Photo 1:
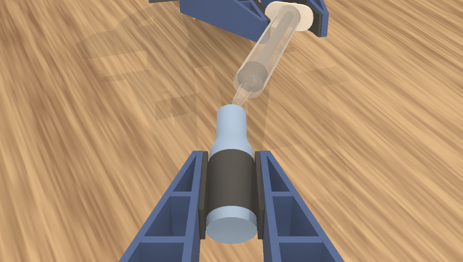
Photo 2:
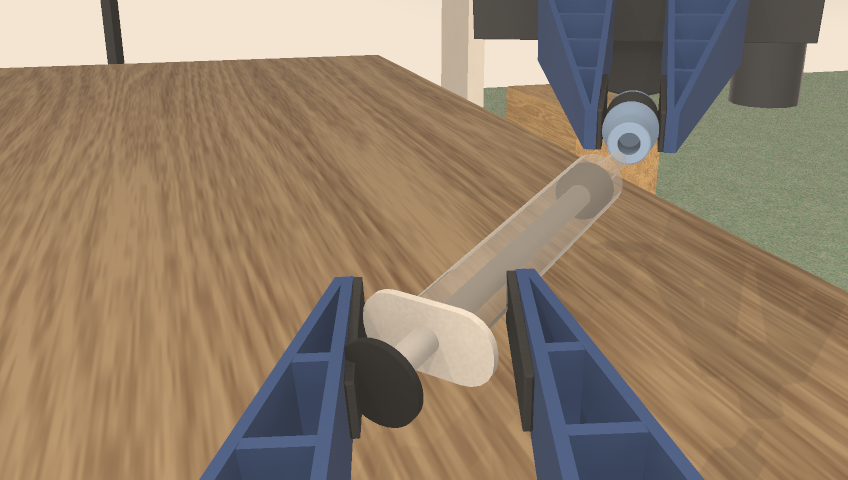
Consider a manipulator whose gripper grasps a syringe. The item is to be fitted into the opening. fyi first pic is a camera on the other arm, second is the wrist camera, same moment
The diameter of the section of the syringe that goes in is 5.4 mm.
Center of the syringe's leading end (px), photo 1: (237, 102)
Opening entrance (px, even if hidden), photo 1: (231, 114)
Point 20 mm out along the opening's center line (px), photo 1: (231, 79)
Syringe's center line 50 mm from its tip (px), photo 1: (269, 48)
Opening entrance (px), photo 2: (629, 143)
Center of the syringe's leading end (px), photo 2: (618, 159)
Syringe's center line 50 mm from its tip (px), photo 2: (531, 240)
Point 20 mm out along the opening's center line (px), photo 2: (627, 158)
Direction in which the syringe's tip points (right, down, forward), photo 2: [0.53, -0.41, 0.74]
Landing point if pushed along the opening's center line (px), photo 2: (619, 152)
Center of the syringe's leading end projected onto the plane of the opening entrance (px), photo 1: (237, 118)
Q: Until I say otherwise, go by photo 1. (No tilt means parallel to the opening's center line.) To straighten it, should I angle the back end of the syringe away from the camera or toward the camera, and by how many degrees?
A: Toward the camera, 11.0 degrees
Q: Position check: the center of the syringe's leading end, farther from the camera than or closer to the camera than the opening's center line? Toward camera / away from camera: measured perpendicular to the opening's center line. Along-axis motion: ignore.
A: Farther
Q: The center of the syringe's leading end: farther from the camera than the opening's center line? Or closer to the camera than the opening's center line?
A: Farther
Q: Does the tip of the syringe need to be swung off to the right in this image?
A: Yes.
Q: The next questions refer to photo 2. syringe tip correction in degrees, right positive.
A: -18.5
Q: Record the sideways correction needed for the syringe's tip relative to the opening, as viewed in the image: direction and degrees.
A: Left, 18.5°
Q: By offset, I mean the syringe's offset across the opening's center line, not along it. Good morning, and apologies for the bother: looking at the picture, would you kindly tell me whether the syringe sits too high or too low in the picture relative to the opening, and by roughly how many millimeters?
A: Too low, by 2 mm
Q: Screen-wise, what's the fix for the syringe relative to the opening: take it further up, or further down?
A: Take it further up on the screen.
